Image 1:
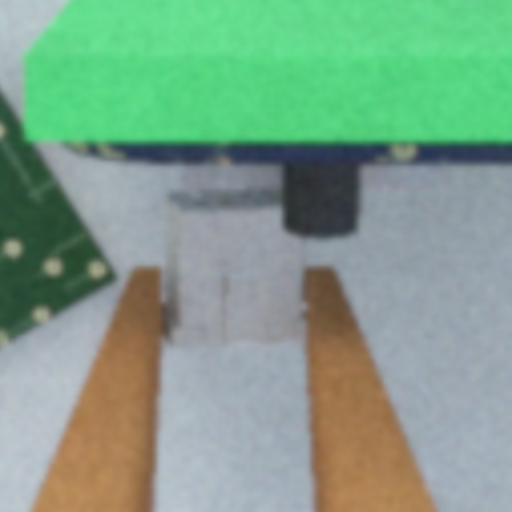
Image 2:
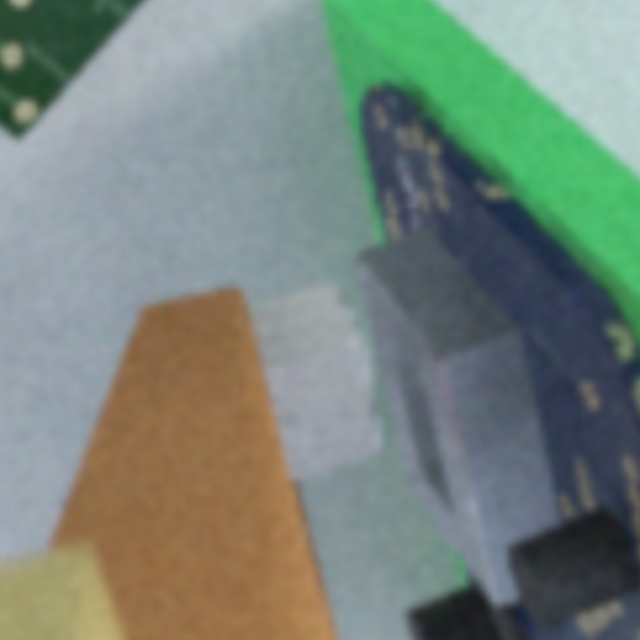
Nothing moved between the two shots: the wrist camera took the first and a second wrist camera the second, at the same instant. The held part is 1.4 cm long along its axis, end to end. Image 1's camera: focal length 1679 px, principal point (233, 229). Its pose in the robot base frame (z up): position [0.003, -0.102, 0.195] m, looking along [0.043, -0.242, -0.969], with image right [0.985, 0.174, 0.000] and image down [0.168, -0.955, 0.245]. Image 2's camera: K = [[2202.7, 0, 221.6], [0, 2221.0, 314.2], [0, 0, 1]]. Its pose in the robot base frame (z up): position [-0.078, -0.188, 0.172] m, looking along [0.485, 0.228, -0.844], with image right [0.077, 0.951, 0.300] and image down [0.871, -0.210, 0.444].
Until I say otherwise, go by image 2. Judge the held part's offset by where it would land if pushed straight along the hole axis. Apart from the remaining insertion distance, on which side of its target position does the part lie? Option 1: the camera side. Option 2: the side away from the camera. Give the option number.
1

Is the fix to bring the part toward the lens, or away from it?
Away from the lens, 3 mm.

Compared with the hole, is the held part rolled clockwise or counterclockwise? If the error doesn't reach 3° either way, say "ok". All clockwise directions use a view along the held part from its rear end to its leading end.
clockwise

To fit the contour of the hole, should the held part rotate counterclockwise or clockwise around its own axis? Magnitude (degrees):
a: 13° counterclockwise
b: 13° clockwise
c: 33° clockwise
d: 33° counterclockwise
a

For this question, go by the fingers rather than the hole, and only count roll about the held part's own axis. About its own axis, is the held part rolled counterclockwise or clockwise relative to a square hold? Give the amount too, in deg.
clockwise, 13°

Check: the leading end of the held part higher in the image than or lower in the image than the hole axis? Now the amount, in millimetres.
higher, 6 mm

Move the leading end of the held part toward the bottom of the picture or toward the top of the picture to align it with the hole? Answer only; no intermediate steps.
down

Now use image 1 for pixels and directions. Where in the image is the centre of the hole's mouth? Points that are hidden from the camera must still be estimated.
(304, 168)

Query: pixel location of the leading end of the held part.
(235, 198)

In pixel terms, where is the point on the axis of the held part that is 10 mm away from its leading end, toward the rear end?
(233, 293)

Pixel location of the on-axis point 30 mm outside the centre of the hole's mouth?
(301, 454)

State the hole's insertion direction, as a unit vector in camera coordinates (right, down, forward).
[0.00, -0.97, -0.25]

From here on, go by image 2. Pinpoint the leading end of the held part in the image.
(358, 366)

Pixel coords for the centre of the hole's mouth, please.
(422, 429)

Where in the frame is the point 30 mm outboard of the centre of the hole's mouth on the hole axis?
(69, 572)

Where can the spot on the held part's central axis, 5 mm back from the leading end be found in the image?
(298, 387)

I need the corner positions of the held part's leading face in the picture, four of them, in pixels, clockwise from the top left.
(331, 276), (365, 339), (383, 454), (350, 390)

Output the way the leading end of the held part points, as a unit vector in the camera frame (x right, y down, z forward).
[0.94, -0.32, 0.11]

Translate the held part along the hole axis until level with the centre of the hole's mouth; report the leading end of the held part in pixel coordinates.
(397, 350)

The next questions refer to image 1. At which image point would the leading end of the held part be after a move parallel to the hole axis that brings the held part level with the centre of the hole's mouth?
(235, 164)
